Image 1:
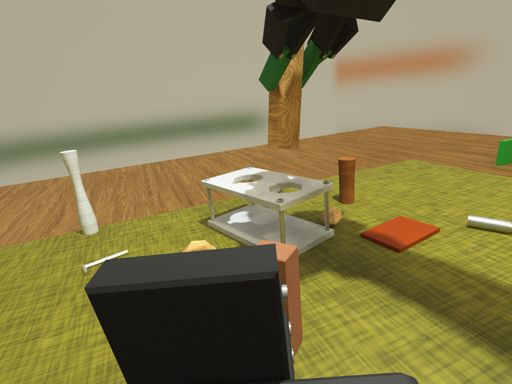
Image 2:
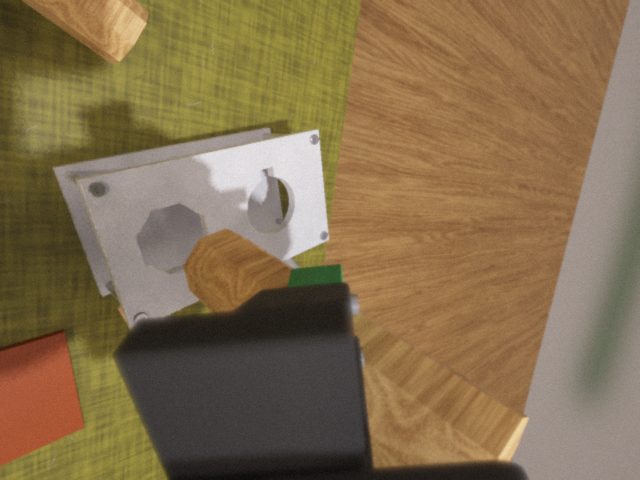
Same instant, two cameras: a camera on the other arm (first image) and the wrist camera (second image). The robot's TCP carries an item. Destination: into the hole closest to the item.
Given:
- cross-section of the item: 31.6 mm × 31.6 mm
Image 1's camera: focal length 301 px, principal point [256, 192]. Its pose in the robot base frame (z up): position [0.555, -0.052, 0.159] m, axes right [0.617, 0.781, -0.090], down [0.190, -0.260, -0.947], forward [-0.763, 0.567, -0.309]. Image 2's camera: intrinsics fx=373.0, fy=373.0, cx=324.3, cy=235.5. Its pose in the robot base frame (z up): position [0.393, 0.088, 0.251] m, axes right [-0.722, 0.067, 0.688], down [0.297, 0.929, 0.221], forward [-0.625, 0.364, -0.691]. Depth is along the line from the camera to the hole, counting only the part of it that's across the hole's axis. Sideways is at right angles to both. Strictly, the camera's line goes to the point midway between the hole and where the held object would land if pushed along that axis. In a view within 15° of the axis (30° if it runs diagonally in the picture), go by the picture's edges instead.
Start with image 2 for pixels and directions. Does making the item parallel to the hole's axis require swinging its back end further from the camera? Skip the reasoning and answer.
no
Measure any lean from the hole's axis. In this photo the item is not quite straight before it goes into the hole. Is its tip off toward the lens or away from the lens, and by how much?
Toward the lens, 6°
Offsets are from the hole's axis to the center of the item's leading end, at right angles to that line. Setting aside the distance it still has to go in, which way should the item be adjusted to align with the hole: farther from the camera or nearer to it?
Nearer
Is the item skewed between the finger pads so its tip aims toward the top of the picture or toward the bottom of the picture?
up
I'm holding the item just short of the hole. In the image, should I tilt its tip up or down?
Down
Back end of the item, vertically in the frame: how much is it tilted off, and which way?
6°, down
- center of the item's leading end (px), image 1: [282, 147]
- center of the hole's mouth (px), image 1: [285, 187]
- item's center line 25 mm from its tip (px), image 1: [283, 122]
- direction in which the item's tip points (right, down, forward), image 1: [-0.02, 0.97, 0.22]
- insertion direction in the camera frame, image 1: [0.09, 0.95, 0.31]
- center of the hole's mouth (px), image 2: [176, 239]
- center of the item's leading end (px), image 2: [219, 263]
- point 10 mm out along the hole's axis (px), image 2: [184, 244]
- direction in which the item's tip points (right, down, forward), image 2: [-0.69, -0.35, 0.63]
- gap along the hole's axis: 42.0 mm
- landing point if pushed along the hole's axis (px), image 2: [180, 242]
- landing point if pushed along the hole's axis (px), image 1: [285, 186]
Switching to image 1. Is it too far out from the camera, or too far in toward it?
Too far out from the camera, 2.5 mm.
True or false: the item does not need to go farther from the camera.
True
